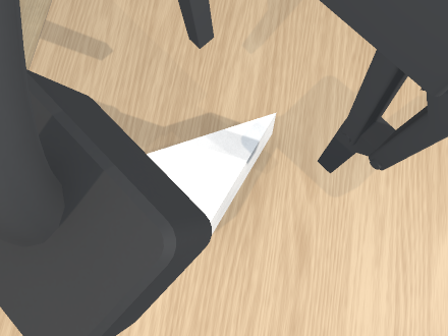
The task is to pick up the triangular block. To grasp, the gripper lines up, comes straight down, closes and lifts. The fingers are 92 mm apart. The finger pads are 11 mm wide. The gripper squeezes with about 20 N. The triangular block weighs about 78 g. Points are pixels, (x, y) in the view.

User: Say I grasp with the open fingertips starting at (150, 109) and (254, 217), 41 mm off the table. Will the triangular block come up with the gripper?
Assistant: No
